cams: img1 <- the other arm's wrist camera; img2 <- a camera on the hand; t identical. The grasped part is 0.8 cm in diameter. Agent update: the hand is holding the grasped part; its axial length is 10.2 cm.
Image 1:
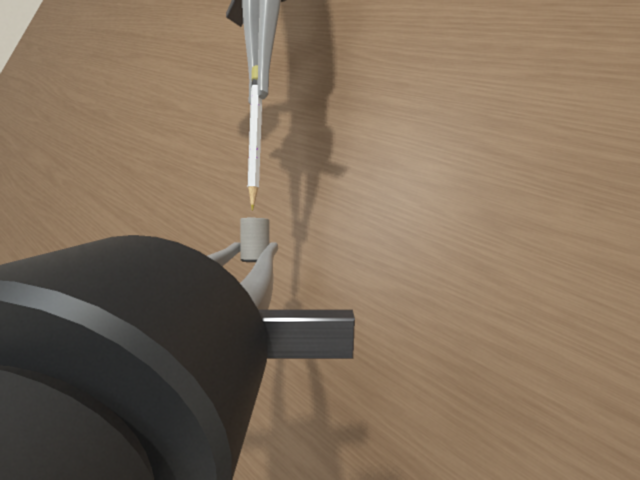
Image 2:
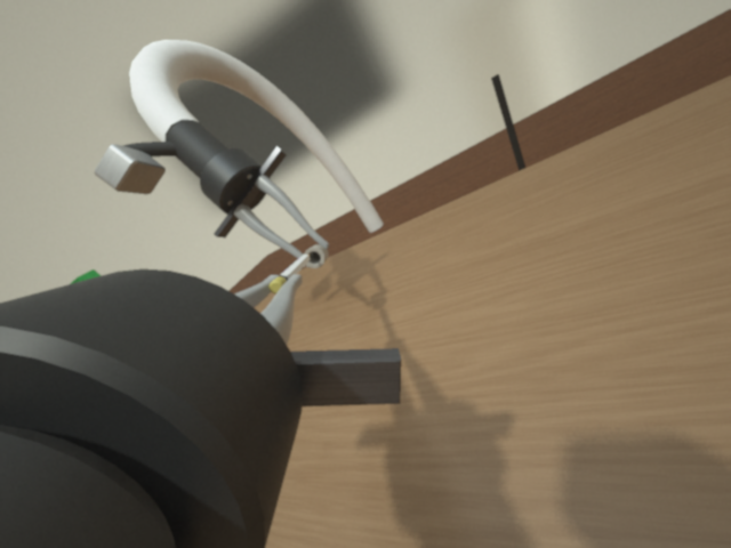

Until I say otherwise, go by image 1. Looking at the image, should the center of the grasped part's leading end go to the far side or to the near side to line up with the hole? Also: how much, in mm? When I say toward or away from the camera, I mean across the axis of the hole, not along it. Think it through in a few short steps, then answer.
Image 1: leading end at (252, 210), hole at (255, 218)
Image 2: leading end at (309, 255), hole at (314, 258)
Let g be the gap along the axis, d the offset away from image 1's camera, and s the offset to the right in image 1
s ≈ -1.9 mm
In image 1 it looks 5.7 mm out along the axis: 1.0 g - 0.08 d = 5.7
In image 2 it looks -5.3 mm across the axis (down is positive): 0.9 d + 0.43 s = -5.3
Solving: g = 5.3 mm, d = -5.0 mm
Answer: 5.0 mm to the far side
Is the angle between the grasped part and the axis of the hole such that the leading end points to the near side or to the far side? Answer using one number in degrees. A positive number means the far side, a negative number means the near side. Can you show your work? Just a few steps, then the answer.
Leading end at (252, 210)
50 mm back along its center line: (255, 140)
If it were straight, that would be at (252, 139)
The difference has a component of 0.6 px to the far side
At about 0.58 px/mm, that's 0.6 / 0.58 = 1.0 mm
Its back end leans asin(1.0 / 50) = 1° that way, so its leading end points to the near side
Answer: -1
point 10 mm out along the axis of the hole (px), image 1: (255, 205)
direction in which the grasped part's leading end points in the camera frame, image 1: [-0.03, 1.00, -0.02]
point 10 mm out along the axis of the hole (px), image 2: (312, 259)
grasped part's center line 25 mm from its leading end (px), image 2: (303, 260)
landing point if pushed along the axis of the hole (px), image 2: (310, 254)
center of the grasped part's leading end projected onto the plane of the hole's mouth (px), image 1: (252, 218)
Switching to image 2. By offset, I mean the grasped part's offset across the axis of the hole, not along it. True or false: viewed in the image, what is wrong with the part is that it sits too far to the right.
False
